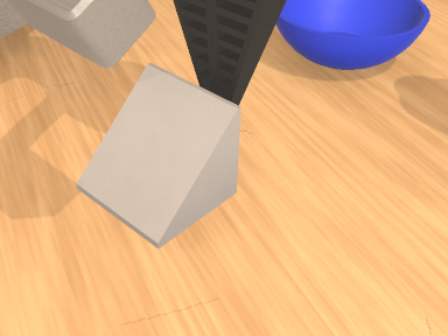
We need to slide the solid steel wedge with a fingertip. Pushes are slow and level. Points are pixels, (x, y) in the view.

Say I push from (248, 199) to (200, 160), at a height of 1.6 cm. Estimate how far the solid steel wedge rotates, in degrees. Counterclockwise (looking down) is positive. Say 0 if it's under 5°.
24

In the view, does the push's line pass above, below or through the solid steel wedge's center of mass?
Above it

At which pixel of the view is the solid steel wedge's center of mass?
(167, 156)

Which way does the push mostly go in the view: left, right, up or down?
left
